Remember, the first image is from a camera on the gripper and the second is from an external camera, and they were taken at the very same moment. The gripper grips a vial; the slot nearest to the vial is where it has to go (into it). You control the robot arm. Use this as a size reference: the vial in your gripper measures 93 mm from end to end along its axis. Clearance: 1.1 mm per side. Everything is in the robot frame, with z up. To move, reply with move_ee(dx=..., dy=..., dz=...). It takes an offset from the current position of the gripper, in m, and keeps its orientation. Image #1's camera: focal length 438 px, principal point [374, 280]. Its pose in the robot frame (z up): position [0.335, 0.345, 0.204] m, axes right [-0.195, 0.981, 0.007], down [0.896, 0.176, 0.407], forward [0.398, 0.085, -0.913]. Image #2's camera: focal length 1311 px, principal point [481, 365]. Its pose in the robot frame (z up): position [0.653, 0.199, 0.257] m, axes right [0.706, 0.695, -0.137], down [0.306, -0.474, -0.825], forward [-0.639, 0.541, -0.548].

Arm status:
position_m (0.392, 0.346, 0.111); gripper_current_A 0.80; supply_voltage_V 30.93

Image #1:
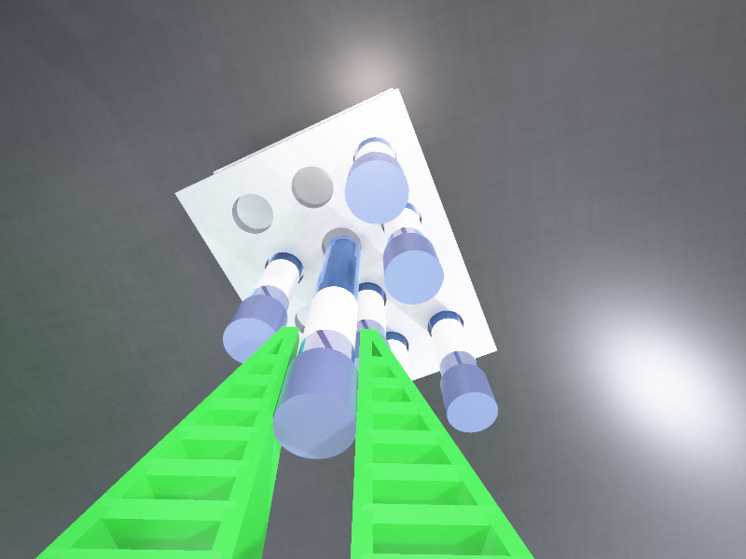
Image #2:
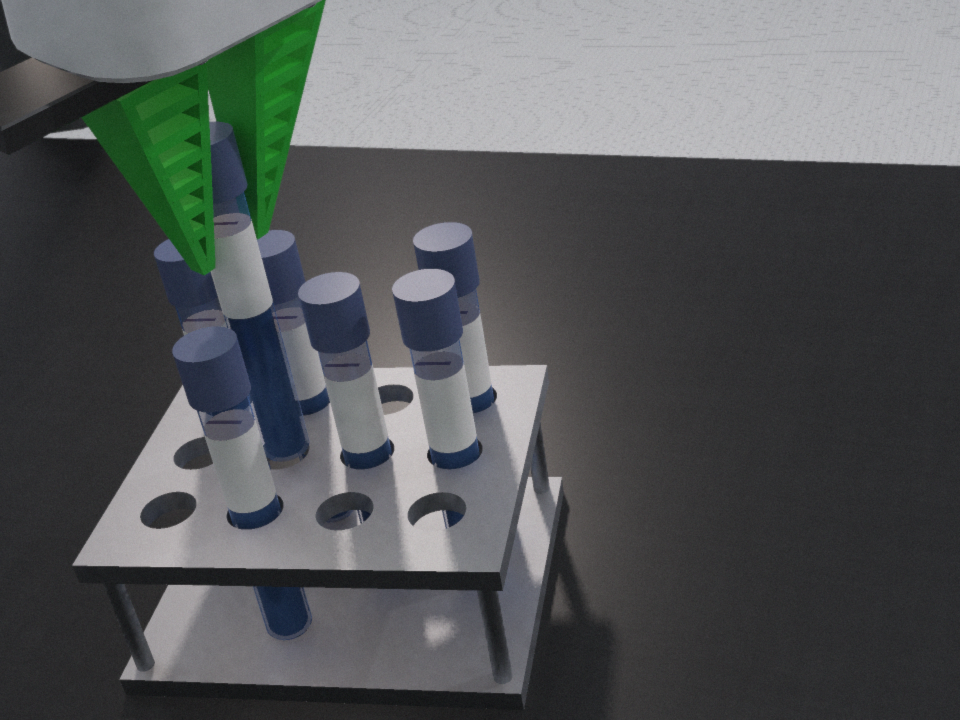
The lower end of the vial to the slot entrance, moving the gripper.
move_ee(dx=-0.001, dy=-0.001, dz=-0.001)
